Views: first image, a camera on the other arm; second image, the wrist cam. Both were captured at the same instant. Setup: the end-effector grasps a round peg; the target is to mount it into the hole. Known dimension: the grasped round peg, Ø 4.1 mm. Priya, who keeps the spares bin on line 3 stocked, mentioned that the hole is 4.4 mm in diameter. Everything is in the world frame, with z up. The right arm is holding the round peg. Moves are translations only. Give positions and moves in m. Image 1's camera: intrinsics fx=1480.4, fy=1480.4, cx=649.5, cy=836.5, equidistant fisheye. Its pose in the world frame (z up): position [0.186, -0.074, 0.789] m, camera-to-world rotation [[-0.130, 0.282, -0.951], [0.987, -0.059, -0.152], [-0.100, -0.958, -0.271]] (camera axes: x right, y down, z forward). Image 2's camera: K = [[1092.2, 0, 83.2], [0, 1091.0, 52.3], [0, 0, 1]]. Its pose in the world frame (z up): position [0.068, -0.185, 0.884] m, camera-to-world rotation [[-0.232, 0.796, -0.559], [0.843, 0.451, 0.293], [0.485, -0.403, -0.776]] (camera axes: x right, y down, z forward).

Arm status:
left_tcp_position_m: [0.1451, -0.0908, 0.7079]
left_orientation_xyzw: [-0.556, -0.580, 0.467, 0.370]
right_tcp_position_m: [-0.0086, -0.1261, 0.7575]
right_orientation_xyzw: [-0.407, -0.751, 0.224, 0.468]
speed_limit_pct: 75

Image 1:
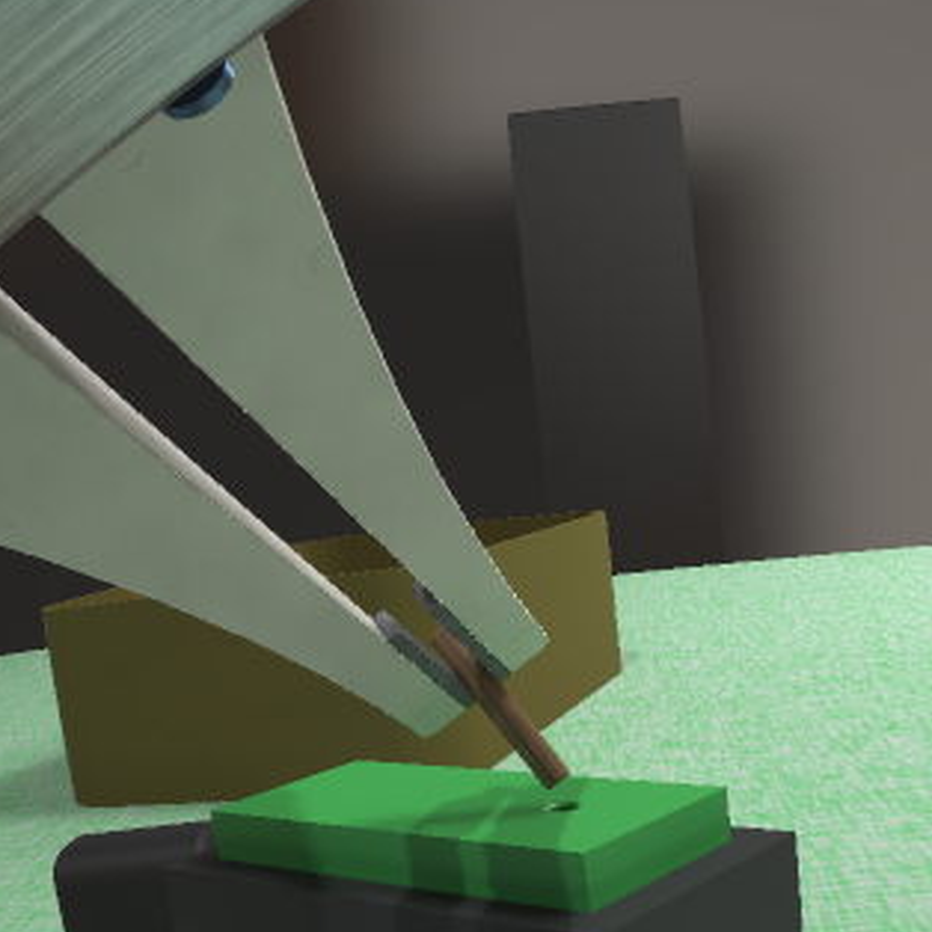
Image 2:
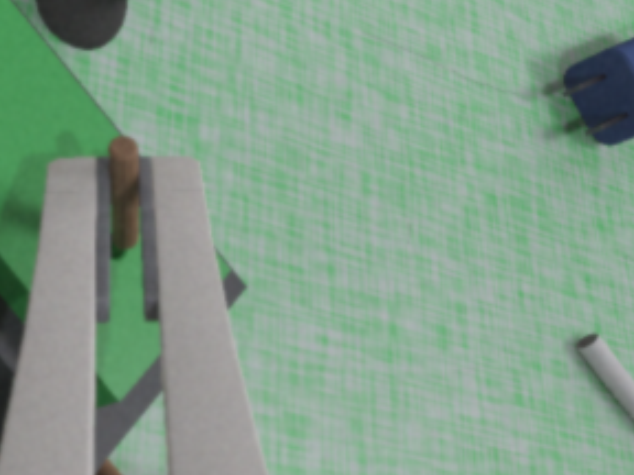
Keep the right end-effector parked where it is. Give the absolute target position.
[-0.0086, -0.1261, 0.7575]
